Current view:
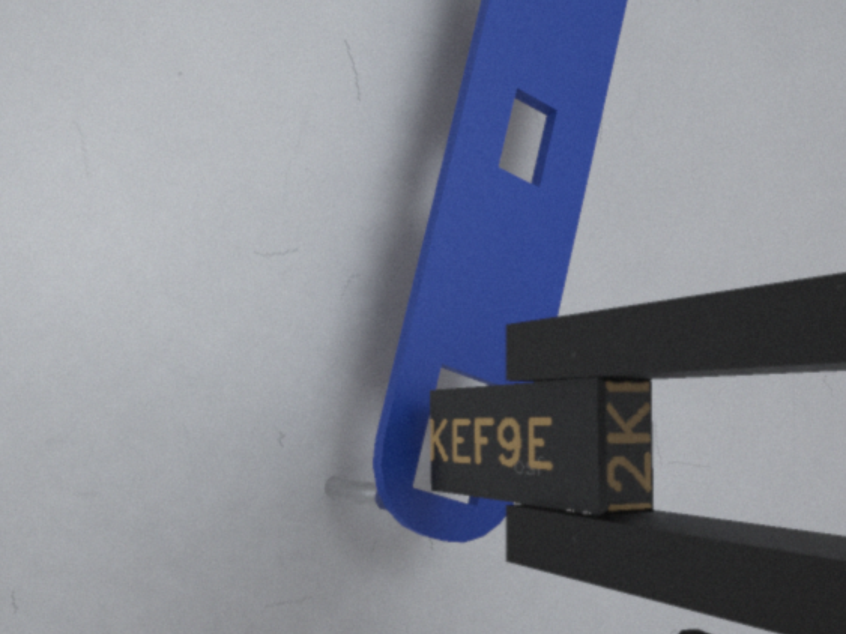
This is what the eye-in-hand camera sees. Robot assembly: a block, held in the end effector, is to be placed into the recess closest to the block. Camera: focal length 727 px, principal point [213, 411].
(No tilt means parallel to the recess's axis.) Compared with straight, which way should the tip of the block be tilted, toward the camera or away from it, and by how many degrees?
Toward the camera, 3°

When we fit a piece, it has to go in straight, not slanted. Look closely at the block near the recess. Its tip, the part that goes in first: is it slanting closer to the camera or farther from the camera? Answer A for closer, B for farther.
B

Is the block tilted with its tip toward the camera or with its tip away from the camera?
It's tilted 3° with its tip away from the camera.

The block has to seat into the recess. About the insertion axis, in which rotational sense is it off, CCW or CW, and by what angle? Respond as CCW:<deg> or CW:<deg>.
CCW:16

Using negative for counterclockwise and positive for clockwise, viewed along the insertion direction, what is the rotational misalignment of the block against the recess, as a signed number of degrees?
-16°

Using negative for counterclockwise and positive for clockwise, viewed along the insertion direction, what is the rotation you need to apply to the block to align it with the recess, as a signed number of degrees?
+16°

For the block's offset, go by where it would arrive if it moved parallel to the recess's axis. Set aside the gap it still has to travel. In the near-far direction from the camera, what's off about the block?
It's too near the camera.

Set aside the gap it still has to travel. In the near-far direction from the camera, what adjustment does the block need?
Move it farther from the camera.

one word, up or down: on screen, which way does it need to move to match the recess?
up

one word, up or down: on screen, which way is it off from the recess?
down
